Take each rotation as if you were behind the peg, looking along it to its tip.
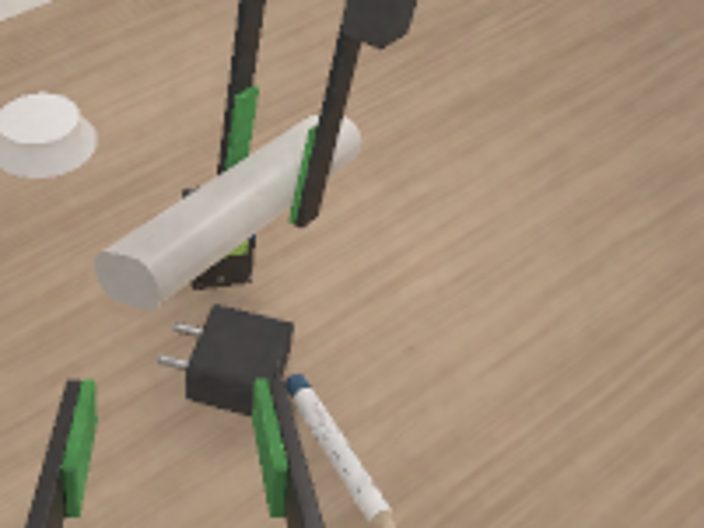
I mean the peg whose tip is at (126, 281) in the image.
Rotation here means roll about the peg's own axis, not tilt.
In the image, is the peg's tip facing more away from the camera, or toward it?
Toward
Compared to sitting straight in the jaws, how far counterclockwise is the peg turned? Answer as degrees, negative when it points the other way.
-19.7
